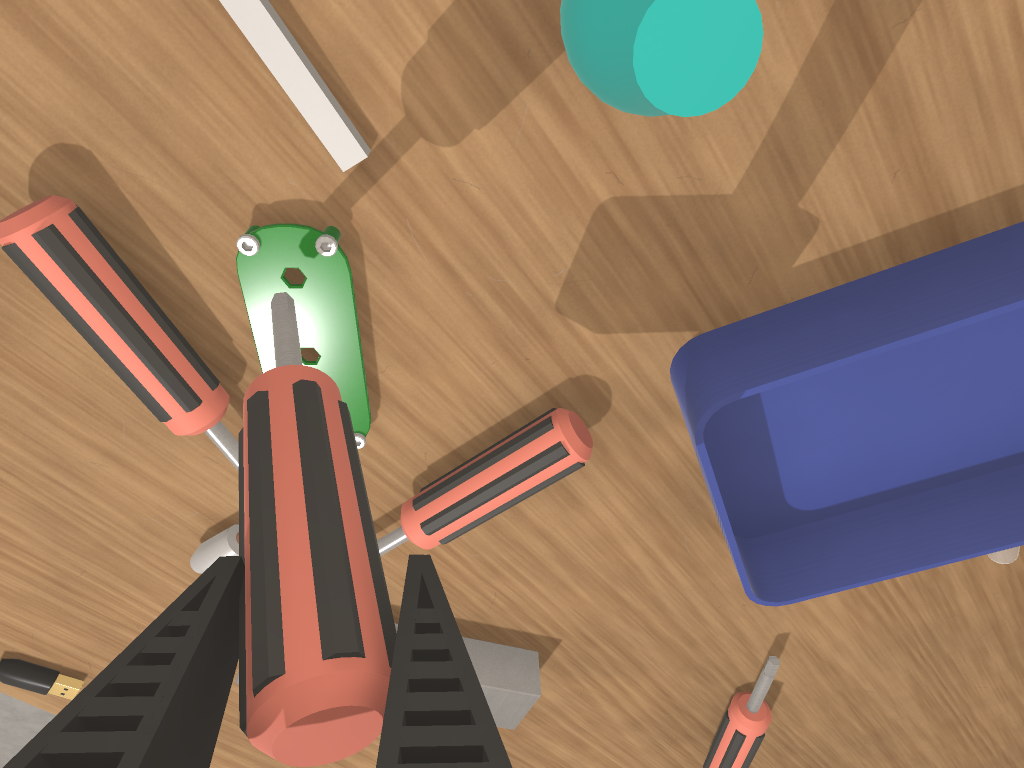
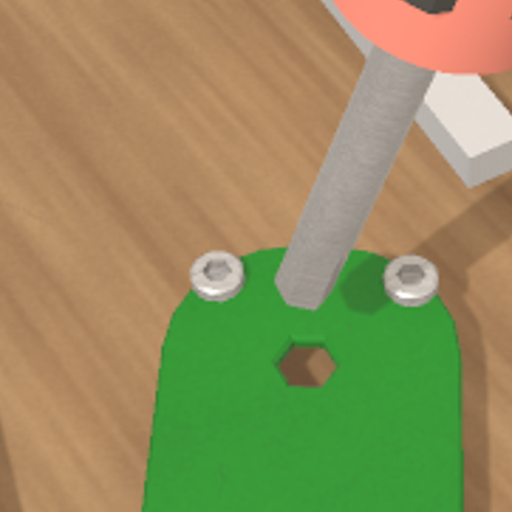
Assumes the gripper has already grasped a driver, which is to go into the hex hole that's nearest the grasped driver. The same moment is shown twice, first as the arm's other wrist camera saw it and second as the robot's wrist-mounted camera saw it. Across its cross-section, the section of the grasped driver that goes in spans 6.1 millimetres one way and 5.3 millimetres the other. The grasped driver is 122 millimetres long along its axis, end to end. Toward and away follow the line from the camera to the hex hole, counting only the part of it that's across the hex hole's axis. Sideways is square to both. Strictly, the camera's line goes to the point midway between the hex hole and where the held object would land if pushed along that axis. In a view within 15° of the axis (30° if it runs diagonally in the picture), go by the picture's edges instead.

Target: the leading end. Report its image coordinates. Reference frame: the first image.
(282, 300)
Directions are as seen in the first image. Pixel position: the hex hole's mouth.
(293, 278)
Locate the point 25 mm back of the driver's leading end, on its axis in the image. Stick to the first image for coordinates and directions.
(287, 349)
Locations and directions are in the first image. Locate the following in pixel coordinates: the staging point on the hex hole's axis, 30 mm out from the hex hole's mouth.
(265, 332)
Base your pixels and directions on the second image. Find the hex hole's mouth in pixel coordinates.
(307, 361)
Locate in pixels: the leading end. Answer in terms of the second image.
(301, 288)
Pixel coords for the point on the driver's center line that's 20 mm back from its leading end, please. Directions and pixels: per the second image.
(353, 173)
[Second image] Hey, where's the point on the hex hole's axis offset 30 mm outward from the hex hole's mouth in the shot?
(294, 184)
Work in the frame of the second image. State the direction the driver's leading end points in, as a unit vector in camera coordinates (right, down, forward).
[-0.21, 0.68, 0.70]
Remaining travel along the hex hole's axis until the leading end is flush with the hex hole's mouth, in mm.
13.3 mm
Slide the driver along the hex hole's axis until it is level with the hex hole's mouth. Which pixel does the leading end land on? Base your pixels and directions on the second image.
(307, 361)
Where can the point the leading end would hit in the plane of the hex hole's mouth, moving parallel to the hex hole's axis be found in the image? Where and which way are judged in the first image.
(293, 278)
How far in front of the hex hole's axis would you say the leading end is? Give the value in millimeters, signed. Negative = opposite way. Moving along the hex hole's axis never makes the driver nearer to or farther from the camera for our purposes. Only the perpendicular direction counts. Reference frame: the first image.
-0.1
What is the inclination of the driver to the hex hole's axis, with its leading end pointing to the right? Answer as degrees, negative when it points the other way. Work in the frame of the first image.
-15
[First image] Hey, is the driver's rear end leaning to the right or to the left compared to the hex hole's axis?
right
